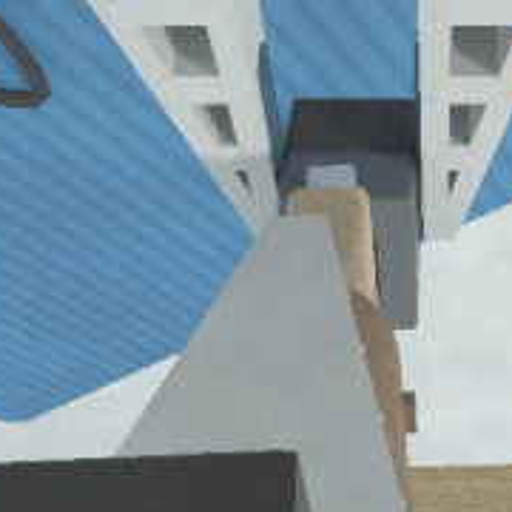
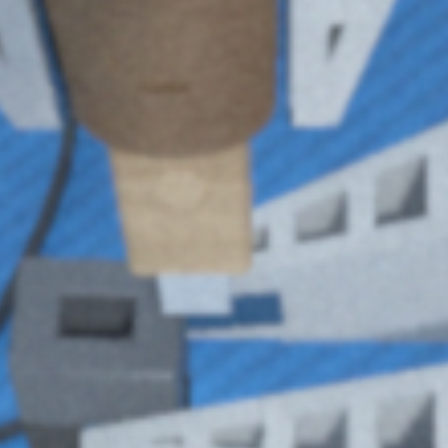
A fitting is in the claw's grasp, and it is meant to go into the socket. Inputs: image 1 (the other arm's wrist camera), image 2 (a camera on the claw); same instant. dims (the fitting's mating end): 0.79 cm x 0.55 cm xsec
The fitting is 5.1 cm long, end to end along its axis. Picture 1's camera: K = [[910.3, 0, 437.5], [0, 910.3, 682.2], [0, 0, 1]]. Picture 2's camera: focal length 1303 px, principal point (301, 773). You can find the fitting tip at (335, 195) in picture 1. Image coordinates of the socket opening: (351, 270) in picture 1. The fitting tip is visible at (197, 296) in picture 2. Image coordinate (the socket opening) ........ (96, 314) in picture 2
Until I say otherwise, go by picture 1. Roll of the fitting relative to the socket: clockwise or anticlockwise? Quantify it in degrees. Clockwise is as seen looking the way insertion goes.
Anticlockwise, 1°

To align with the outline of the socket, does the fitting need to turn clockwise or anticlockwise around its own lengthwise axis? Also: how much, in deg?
Clockwise, 1°

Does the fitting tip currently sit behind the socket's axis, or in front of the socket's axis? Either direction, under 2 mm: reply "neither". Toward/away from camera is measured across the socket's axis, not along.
In front

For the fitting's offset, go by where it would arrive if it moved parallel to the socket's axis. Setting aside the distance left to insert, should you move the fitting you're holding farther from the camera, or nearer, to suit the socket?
Farther

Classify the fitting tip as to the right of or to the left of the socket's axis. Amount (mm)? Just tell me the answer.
Left, 2.9 mm

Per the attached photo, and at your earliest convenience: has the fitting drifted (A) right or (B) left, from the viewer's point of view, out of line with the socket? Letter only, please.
B

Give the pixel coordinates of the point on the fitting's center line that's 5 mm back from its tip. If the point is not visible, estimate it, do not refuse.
(334, 221)

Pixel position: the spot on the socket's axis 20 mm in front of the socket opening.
(344, 372)

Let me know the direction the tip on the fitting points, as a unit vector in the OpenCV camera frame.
[-0.04, -0.88, 0.46]

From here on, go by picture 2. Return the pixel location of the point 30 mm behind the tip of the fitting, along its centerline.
(173, 85)

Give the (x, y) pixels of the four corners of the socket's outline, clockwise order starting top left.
(61, 291), (135, 294), (132, 337), (57, 334)

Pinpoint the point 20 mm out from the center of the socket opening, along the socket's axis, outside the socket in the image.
(76, 182)

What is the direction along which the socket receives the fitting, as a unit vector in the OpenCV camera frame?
[-0.04, 0.38, 0.93]

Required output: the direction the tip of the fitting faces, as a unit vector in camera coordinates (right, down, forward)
[0.00, 0.34, 0.94]

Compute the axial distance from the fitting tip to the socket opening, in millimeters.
2.6 mm

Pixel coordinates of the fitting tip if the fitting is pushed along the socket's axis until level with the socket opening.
(198, 311)

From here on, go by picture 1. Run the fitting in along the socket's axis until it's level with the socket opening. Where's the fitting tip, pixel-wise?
(336, 182)
